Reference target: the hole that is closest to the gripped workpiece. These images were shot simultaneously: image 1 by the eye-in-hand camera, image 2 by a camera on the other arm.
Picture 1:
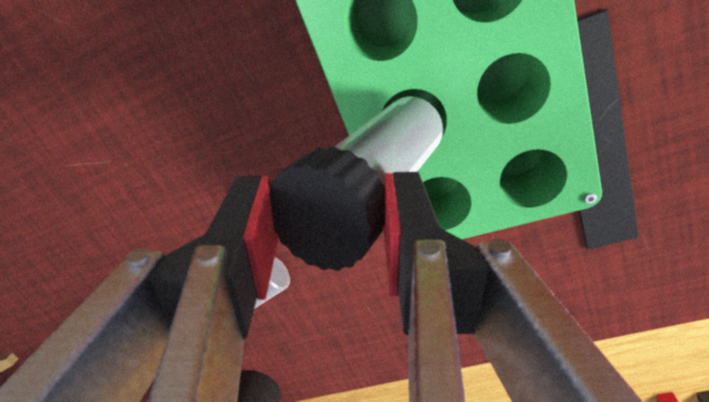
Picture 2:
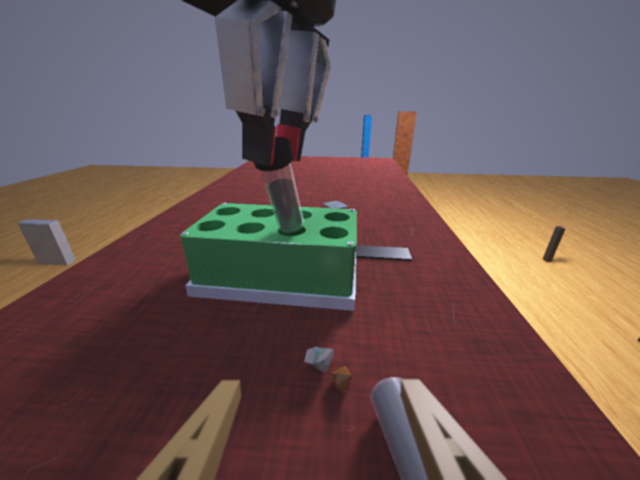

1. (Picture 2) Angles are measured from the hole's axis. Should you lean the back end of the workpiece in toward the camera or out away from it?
away

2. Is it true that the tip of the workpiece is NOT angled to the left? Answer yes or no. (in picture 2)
yes

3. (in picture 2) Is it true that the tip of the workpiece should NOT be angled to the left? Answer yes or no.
no

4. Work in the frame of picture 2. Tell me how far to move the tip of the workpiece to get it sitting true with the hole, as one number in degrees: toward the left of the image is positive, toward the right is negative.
10°
